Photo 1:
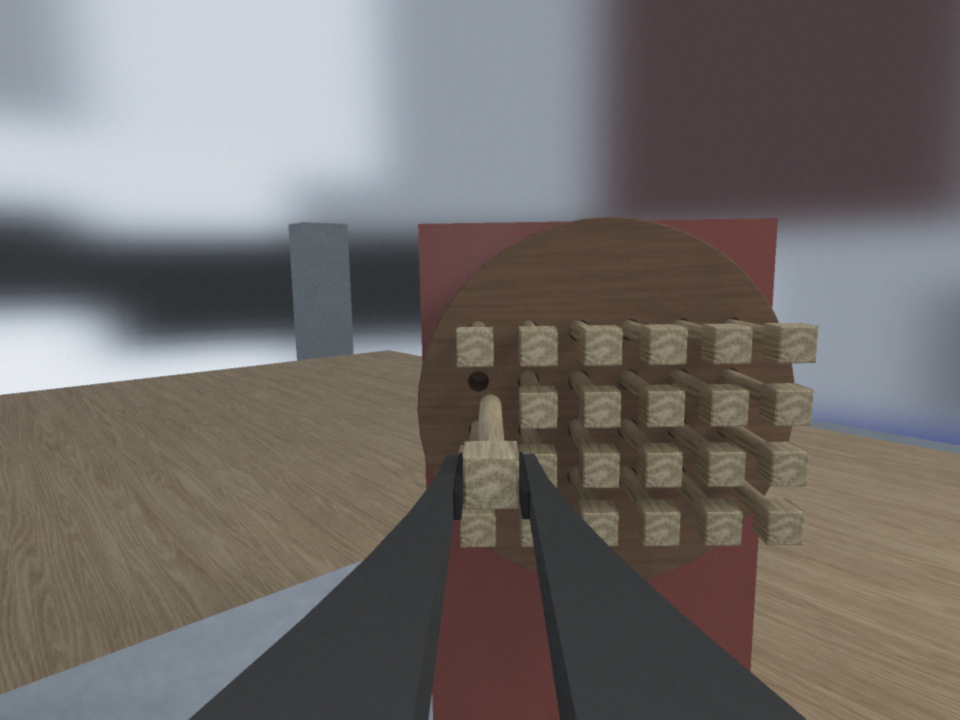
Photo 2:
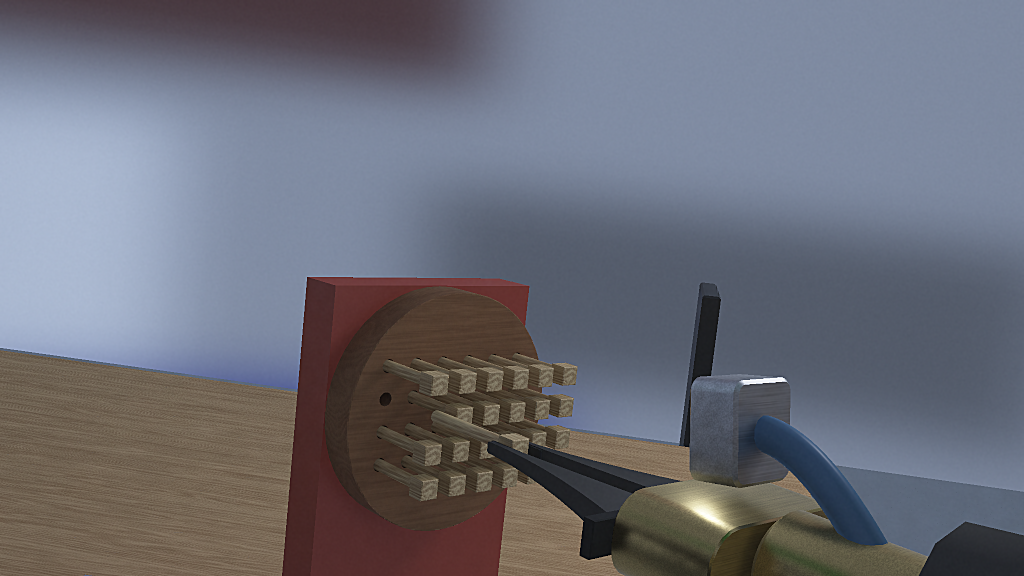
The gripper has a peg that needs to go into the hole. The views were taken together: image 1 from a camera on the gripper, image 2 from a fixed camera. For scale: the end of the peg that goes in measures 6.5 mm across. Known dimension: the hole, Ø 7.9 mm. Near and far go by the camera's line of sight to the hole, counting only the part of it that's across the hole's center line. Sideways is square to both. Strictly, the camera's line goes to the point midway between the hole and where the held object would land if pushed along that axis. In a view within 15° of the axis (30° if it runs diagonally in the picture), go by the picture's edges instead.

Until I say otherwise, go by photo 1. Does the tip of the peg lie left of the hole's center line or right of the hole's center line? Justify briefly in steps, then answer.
Tip at (490, 404), hole at (478, 381)
Gap along the axis ≈ 40.2 mm
Pushed straight in, it lands at (490, 380)
Its miss has a component of 11.7 px right
Scale that way ≈ 2.67 px/mm
Offset = 11.7 / 2.67 = 4.4 mm
So: Right
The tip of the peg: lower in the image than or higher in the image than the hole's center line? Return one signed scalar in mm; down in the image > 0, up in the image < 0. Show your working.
Tip at (490, 404), hole at (478, 381)
Gap along the axis ≈ 40.2 mm
Pushed straight in, it lands at (490, 380)
Its miss has a component of 1.4 px up in the image
Scale that way ≈ 2.62 px/mm
Offset = 1.4 / 2.62 = 0.5 mm
So: -0.5
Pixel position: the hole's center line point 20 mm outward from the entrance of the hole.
(477, 392)
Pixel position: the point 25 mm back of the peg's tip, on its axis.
(490, 425)
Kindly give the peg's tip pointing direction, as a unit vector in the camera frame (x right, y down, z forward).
[0.02, -0.15, 0.99]
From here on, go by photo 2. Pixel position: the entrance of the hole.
(385, 399)
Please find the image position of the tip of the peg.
(435, 415)
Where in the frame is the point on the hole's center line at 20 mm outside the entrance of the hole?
(406, 408)
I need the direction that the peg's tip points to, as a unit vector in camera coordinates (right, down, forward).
[-0.65, -0.16, 0.75]
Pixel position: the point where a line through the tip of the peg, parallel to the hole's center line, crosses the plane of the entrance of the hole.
(392, 397)
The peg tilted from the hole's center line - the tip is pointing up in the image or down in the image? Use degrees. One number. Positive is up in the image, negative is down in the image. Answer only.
0
